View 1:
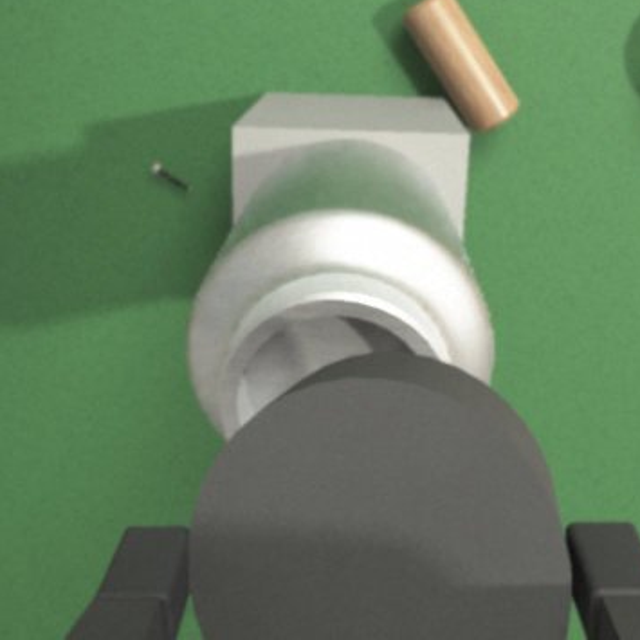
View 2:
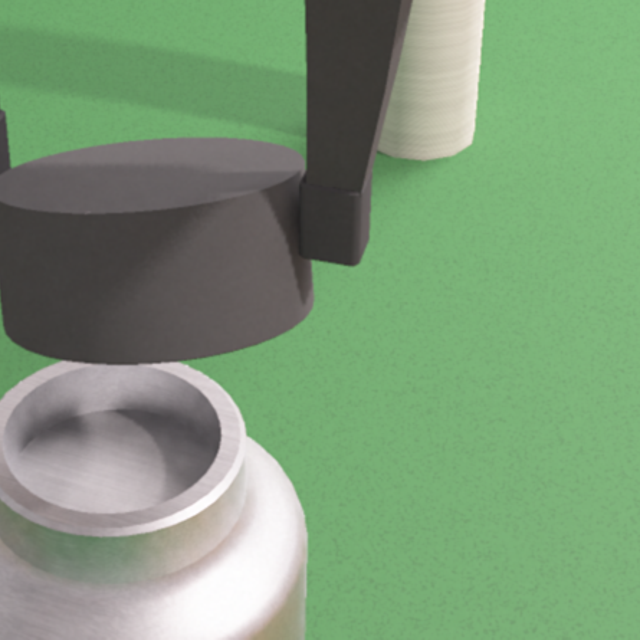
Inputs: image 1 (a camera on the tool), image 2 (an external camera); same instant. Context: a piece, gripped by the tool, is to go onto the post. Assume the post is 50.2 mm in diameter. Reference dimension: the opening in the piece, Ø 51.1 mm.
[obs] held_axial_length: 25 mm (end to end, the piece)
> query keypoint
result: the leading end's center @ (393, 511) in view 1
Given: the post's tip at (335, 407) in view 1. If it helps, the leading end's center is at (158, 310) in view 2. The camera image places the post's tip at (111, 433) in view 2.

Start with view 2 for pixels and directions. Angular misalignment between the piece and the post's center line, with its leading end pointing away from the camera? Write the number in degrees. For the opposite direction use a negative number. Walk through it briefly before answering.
If it were straight, the piece would be seen about 53° from end-on
It's seen about 72° from end-on
Its rear end leans 72 - 53 = 19° away from the camera, so its leading end points toward the camera
Final answer: -19
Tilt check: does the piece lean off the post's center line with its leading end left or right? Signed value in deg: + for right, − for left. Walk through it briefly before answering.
Leading end at (158, 310)
20 mm back along its center line: (147, 198)
If it were straight, that would be at (153, 213)
The difference has a component of 4.5 px left
At about 5.93 px/mm, that's 4.5 / 5.93 = 0.8 mm
Its rear end leans asin(0.8 / 20) = 2° that way, so its leading end points right
Final answer: 2
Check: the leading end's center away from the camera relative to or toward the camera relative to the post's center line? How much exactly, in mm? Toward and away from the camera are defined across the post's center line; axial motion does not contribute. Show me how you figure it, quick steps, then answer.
View 2: leading end at (158, 310), post at (111, 433)
View 1: leading end at (393, 511), post at (335, 407)
Let g be the gap along the axis, d the offset away from view 2's camera, and s the offset to the right in view 2
s ≈ 9.5 mm
In view 2 it looks 20.4 mm out along the axis: 0.75 g + 0.66 d - 0.01 s = 20.4
In view 1 it looks 16.3 mm out along the axis: 0.49 g - 0.77 d - 0.41 s = 16.3
Solving: g = 32.3 mm, d = -5.7 mm
Final answer: Toward, 5.7 mm
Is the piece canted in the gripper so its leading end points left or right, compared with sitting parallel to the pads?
Right
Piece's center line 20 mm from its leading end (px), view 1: (375, 559)
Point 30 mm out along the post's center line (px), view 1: (329, 495)
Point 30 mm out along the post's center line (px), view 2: (103, 304)
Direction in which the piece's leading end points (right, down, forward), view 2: [0.09, 0.98, 0.19]
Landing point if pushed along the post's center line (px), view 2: (164, 451)
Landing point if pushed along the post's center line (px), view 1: (388, 413)
